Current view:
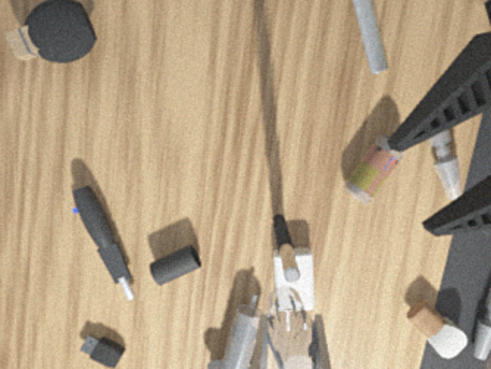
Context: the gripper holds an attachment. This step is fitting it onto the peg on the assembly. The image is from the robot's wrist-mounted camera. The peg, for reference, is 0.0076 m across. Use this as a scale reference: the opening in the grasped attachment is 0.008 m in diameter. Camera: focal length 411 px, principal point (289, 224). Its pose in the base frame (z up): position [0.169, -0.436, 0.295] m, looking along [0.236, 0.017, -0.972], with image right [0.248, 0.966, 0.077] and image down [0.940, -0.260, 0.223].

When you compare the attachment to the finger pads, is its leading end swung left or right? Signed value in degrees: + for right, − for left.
-5

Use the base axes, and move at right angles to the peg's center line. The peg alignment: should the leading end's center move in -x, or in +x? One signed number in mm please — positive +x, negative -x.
-4

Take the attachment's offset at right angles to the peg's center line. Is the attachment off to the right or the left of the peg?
It's off to the left.

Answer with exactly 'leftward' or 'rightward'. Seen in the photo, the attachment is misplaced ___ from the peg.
leftward

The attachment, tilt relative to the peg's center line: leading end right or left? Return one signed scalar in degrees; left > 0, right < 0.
1

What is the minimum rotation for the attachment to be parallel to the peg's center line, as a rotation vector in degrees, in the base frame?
[1, 5, 0]

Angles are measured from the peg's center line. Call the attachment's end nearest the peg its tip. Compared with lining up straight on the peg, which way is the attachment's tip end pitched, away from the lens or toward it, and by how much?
Away from the lens, 5°

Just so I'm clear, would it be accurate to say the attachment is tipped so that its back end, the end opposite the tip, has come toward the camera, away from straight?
Yes

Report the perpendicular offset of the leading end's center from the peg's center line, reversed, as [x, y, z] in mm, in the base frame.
[-3.5, 5.8, 0.0]

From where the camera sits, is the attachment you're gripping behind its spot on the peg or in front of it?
Behind

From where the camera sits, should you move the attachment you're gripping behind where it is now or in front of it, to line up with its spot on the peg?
In front
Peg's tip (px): (292, 275)
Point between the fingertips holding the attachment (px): (291, 329)
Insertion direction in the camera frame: [-0.08, -0.22, 0.97]
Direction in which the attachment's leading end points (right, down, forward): [-0.08, -0.14, 0.99]
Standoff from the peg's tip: 18 mm
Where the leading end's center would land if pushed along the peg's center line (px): (281, 285)
